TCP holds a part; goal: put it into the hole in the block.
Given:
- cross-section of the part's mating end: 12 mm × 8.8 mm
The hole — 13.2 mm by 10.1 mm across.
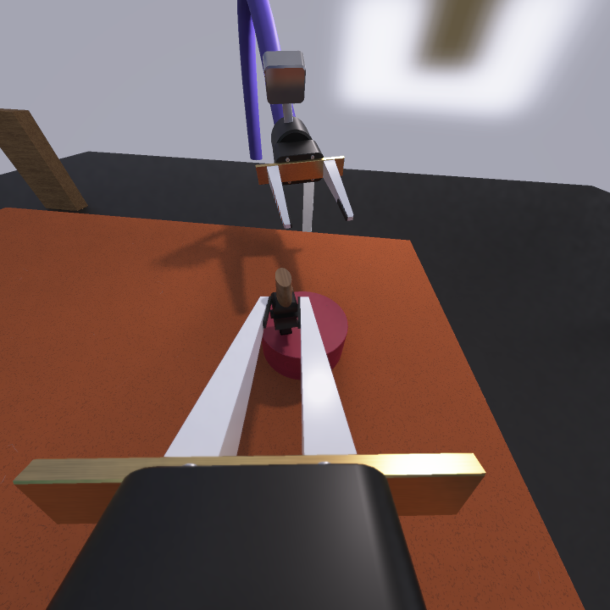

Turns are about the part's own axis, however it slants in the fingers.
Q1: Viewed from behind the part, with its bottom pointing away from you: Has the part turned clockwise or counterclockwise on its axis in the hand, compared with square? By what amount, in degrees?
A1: 12° counterclockwise

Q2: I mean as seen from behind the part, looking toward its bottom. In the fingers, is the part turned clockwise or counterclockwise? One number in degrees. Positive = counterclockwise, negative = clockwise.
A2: 12
